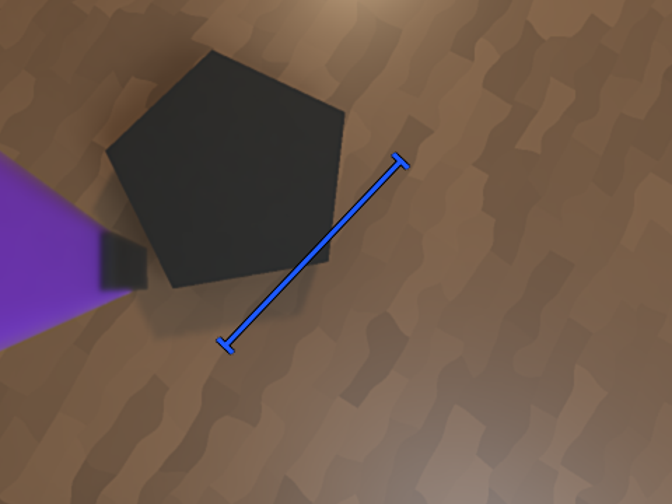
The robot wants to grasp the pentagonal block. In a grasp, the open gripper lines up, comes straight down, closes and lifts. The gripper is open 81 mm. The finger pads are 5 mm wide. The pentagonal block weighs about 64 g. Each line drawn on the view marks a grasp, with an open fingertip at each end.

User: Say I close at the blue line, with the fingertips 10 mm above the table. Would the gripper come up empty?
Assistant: Yes
